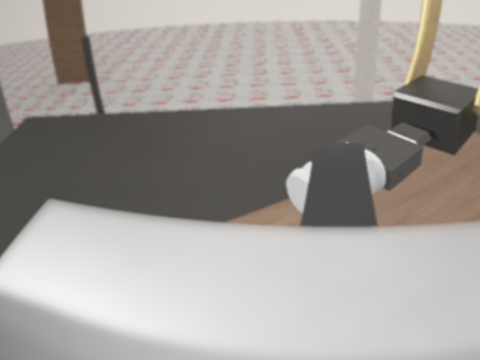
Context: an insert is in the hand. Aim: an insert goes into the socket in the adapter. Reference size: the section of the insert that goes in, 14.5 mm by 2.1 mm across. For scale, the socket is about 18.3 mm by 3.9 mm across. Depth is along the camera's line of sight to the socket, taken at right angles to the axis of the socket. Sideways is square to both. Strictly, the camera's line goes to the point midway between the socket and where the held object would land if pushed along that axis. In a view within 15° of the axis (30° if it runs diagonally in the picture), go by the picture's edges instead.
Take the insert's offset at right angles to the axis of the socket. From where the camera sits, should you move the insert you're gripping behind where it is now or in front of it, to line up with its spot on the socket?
Behind
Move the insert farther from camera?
Yes
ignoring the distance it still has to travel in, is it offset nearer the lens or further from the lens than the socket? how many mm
nearer the lens, 3.3 mm
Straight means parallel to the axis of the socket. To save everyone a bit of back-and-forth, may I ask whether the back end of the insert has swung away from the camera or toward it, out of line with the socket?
Away
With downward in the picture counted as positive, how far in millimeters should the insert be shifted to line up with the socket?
+1.7 mm
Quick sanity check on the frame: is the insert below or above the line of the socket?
Above
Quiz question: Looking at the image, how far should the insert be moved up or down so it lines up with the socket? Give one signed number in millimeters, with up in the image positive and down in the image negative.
-1.7 mm
